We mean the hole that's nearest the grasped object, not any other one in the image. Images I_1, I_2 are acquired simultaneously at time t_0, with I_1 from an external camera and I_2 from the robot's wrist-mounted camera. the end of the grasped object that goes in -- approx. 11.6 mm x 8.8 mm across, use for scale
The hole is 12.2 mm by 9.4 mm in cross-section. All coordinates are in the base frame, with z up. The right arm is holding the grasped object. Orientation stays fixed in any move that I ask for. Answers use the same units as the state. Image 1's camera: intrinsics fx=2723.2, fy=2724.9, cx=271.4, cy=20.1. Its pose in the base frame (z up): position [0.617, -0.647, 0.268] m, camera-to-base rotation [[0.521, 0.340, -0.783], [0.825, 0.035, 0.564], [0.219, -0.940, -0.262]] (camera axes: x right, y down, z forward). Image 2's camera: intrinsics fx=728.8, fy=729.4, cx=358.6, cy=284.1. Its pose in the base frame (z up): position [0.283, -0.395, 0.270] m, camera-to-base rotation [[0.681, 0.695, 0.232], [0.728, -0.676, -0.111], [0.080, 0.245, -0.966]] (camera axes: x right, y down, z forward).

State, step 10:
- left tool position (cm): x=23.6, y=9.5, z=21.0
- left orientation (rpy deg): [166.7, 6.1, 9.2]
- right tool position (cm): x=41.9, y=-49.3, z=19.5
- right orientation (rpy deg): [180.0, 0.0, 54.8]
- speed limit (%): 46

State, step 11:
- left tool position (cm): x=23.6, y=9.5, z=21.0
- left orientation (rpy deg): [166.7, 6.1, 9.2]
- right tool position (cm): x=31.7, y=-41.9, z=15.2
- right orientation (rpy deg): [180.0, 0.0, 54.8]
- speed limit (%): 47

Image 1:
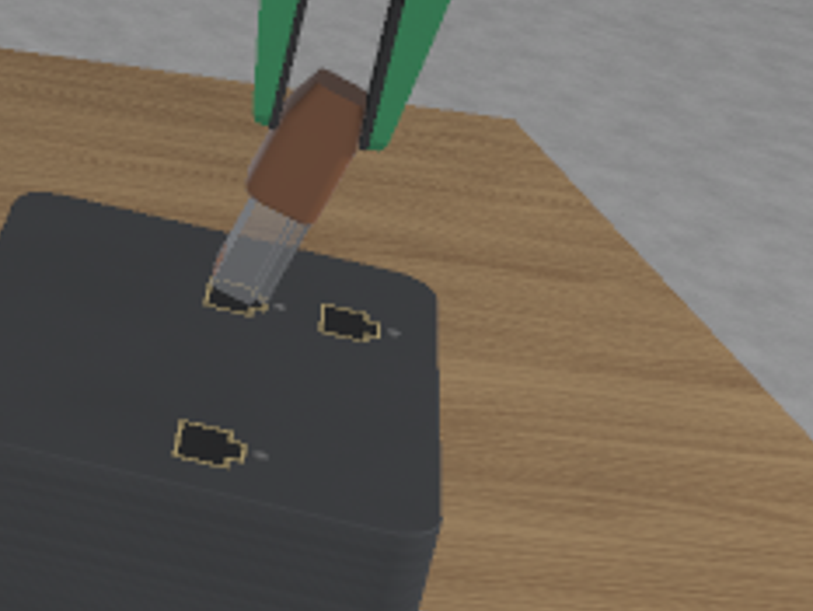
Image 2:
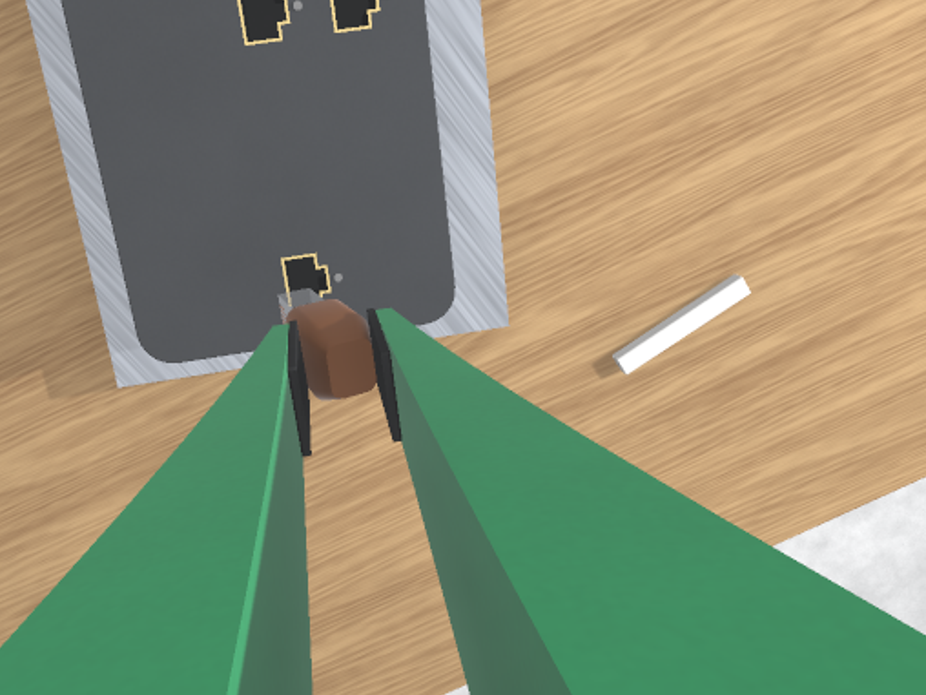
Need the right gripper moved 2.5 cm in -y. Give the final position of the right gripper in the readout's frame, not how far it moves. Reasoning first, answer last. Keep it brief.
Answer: Now at x=31.7, y=-41.9, z=15.2
Move by x=0.0, y=-2.5, z=0.0
x: 31.7 + 0.0 = 31.7
y: -41.9 - 2.5 = -44.4
z: 15.2 + 0.0 = 15.2
Answer: x=31.7, y=-44.4, z=15.2
